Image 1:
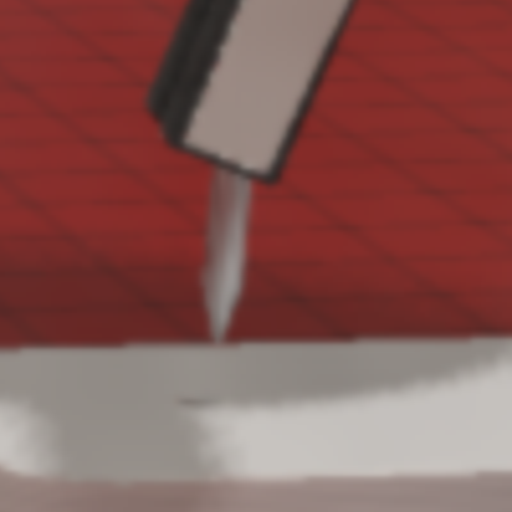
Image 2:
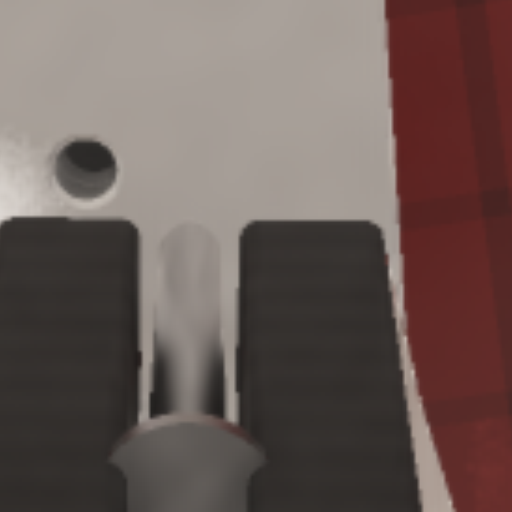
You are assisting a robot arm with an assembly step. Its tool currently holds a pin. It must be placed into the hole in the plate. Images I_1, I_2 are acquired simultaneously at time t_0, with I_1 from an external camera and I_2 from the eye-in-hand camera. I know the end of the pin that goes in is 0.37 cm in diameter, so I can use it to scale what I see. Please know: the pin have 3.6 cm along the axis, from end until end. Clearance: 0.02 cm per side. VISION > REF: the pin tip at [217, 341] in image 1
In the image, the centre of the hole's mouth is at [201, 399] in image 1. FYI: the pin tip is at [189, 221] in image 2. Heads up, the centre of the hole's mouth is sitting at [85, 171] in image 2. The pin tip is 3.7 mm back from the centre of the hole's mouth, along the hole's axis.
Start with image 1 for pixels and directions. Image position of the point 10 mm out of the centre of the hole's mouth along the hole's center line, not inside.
[206, 292]
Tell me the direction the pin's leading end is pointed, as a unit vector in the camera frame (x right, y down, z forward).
[-0.09, 0.99, 0.11]
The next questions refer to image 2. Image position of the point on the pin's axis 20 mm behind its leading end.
[188, 351]
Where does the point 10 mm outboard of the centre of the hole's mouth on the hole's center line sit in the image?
[72, 217]
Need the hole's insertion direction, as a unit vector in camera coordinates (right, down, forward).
[0.03, -0.25, 0.97]
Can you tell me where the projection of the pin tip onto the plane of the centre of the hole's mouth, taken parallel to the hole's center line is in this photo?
[190, 204]
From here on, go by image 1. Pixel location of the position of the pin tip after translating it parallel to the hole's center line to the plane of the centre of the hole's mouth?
[215, 380]
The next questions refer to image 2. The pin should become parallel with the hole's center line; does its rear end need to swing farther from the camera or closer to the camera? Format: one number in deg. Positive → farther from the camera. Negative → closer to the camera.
-2
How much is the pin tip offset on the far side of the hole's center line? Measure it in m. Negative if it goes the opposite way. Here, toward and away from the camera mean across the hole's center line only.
+0.001
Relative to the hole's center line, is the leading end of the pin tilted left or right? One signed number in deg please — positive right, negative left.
-1
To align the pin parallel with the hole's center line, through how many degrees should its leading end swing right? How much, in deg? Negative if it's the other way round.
+1
